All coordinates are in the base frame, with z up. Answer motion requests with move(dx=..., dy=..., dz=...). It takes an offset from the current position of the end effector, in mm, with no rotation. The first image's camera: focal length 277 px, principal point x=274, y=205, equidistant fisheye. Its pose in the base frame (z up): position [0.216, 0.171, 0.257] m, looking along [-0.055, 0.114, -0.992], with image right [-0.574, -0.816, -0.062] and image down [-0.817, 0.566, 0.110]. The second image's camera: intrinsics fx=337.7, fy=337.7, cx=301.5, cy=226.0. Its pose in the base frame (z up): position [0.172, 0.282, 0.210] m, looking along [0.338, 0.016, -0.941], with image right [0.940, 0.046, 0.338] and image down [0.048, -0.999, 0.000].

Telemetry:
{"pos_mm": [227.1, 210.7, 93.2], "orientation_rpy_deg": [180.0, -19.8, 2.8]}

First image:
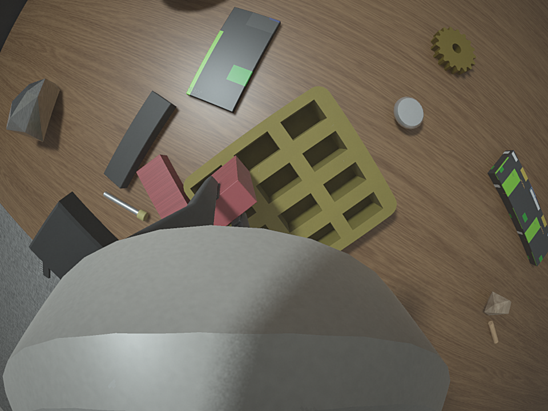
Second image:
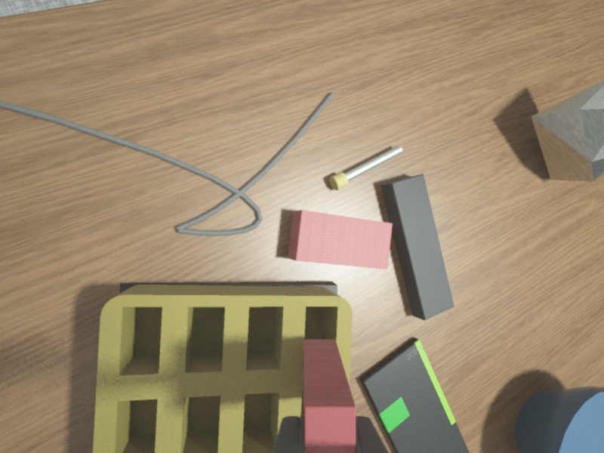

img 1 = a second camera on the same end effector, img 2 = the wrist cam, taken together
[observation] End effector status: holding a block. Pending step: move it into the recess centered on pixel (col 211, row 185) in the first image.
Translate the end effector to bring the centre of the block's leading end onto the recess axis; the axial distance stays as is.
move(dx=1.1, dy=15.2, dz=0.1)
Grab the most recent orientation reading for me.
[180.0, -19.8, 2.8]
